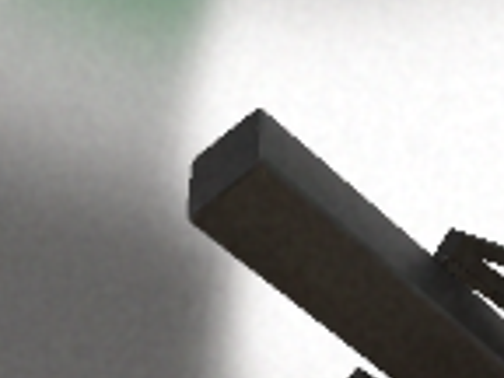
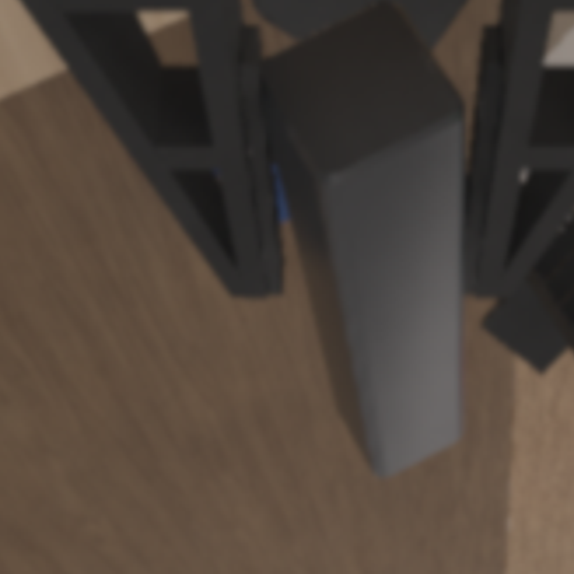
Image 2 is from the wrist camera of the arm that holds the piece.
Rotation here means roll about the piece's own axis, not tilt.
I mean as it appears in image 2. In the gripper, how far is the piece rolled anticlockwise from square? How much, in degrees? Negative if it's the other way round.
28
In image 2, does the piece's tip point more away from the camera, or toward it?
Away
